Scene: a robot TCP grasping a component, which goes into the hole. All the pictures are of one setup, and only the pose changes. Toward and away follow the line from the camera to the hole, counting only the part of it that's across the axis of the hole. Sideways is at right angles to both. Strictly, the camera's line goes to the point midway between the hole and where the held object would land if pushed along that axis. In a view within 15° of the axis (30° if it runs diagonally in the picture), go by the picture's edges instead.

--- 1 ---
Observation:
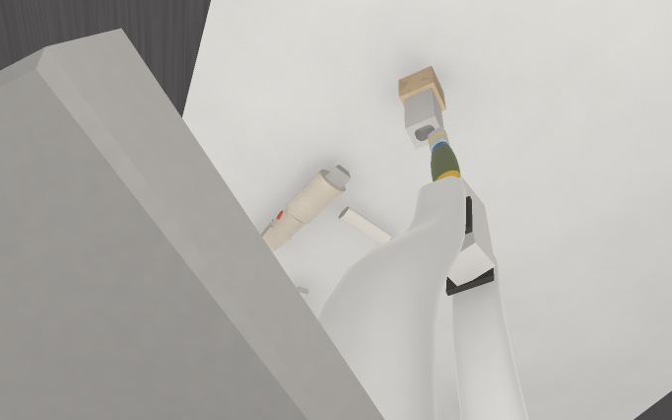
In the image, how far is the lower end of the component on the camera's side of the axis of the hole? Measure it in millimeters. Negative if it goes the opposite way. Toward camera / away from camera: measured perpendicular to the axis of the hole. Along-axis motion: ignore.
1.4

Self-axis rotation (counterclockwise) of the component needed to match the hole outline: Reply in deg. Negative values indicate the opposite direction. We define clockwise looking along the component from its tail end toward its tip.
-12
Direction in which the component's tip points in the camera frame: [-0.13, -0.61, 0.79]

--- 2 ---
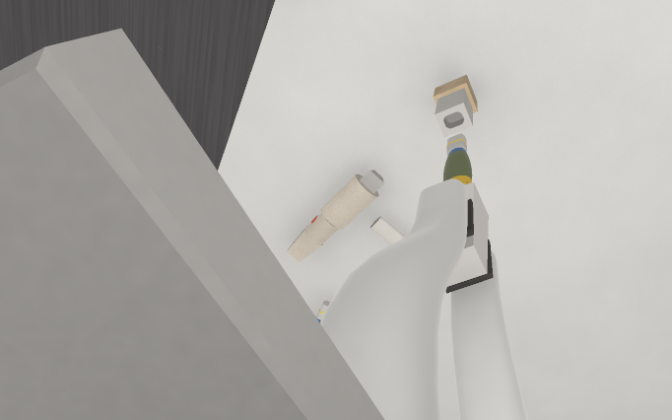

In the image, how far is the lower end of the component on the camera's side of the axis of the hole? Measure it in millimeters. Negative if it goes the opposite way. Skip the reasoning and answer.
-3.3

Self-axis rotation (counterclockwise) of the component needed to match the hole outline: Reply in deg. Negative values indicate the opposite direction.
0
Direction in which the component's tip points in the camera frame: [-0.01, -0.59, 0.81]

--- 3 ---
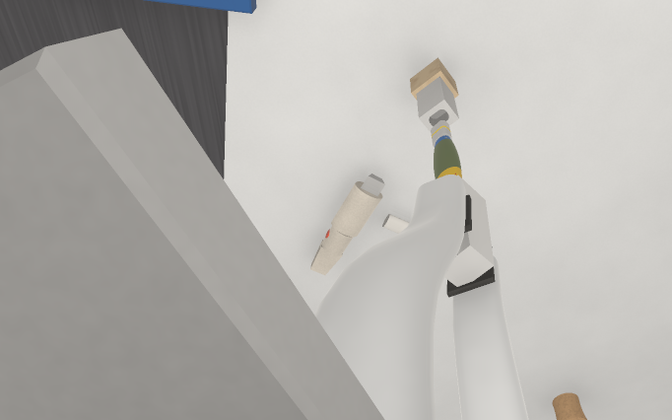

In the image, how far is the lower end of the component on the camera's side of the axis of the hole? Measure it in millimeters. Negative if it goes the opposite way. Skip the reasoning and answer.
1.5

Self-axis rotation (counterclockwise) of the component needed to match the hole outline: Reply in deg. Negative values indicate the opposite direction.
-7
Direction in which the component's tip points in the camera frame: [-0.11, -0.64, 0.76]

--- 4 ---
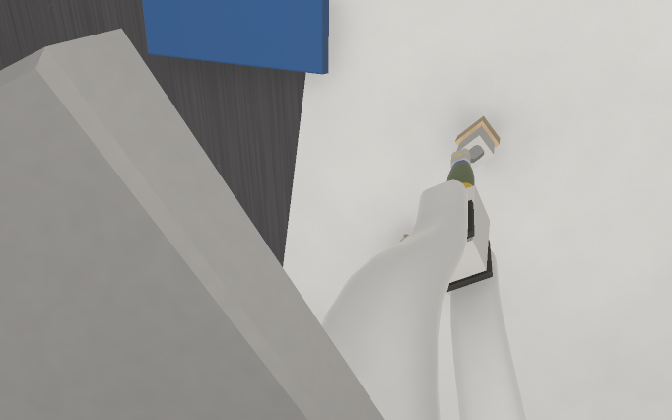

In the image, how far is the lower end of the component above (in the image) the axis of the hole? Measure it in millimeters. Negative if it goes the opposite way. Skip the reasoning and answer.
2.6

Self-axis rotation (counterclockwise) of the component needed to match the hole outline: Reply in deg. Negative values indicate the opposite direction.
16
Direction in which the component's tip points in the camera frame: [0.01, -0.51, 0.86]

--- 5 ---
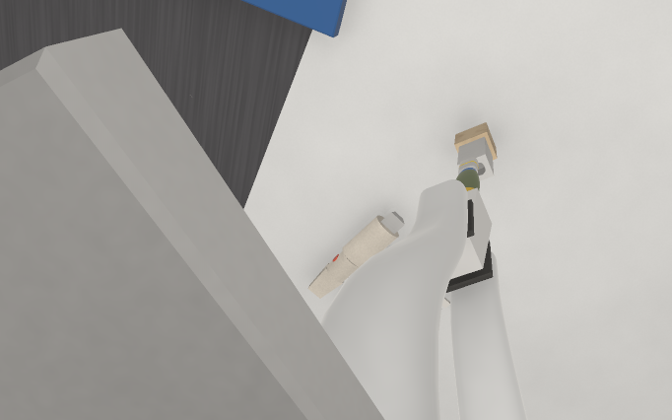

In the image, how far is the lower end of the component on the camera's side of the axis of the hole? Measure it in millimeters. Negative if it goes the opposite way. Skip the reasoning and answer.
6.5

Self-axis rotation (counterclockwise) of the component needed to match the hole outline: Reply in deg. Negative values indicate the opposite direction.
0
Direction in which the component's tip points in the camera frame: [0.06, -0.47, 0.88]

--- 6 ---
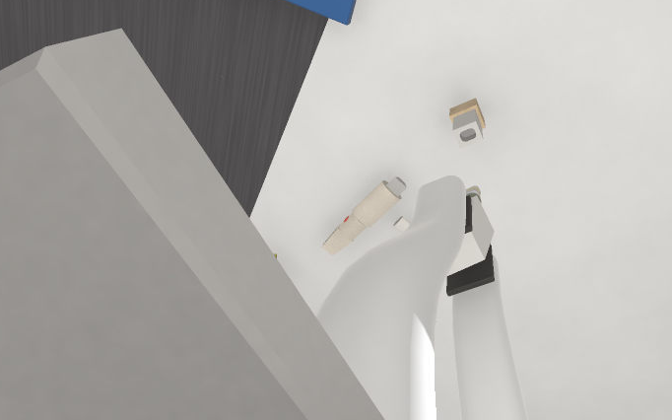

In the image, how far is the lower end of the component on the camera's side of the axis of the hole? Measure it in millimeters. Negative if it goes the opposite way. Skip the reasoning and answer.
-4.6

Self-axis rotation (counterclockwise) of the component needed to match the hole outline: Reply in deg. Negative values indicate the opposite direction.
-4
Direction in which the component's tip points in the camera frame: [0.07, -0.31, 0.95]

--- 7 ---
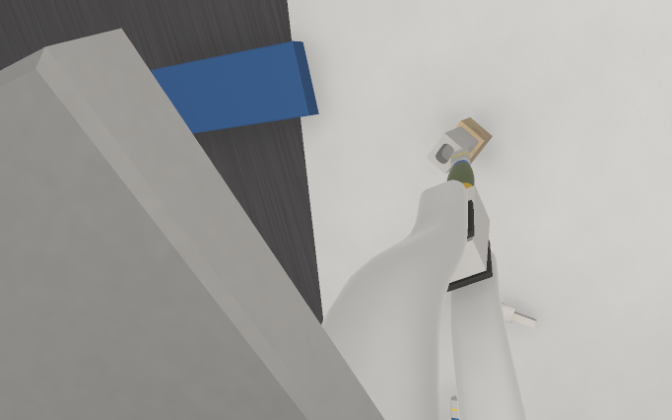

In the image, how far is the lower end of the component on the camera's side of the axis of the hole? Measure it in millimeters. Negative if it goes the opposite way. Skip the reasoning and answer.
5.6

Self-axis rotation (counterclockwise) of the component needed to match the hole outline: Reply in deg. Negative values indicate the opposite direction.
31
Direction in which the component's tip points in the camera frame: [0.01, -0.51, 0.86]

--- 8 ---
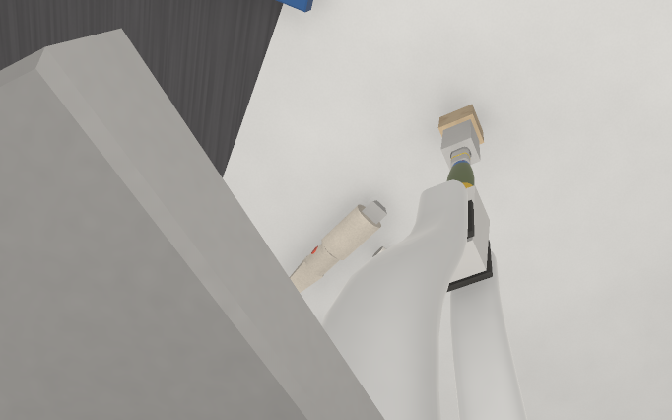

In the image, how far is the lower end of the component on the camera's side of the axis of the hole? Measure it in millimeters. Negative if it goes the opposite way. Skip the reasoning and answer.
0.0

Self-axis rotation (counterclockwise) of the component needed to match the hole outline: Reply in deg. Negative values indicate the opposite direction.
0
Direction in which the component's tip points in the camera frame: [0.01, -0.51, 0.86]
